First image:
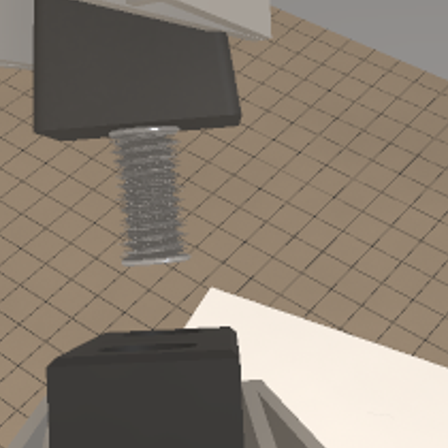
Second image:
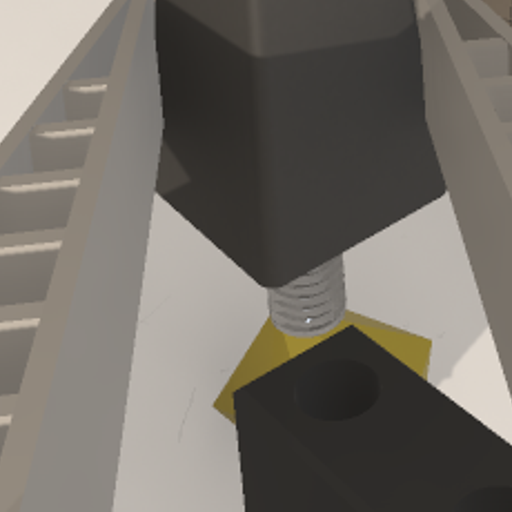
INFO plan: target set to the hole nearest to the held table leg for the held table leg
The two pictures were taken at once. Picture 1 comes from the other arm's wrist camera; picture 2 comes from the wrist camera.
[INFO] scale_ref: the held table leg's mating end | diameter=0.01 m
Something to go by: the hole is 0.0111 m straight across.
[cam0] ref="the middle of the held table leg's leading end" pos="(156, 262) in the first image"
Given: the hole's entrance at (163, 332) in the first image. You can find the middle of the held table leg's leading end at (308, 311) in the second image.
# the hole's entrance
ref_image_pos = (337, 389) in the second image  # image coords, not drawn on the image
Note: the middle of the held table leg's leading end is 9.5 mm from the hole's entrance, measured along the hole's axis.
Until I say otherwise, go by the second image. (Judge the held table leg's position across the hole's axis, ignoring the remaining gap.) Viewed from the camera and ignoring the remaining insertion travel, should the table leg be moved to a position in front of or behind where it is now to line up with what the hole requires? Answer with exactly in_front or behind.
in_front
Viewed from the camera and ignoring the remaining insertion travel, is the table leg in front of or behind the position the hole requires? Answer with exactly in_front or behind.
behind
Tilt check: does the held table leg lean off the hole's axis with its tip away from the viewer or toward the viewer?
away
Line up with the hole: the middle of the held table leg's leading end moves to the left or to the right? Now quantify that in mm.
right, 2.9 mm
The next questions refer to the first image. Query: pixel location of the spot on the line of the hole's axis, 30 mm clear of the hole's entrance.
(153, 110)
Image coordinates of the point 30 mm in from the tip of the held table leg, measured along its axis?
(136, 44)
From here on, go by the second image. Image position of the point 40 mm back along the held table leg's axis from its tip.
(285, 27)
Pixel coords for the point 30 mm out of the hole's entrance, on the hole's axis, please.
(320, 174)
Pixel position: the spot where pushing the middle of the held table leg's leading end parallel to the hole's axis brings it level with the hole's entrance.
(313, 376)
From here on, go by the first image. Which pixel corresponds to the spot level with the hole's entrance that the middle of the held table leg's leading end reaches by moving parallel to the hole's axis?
(159, 331)
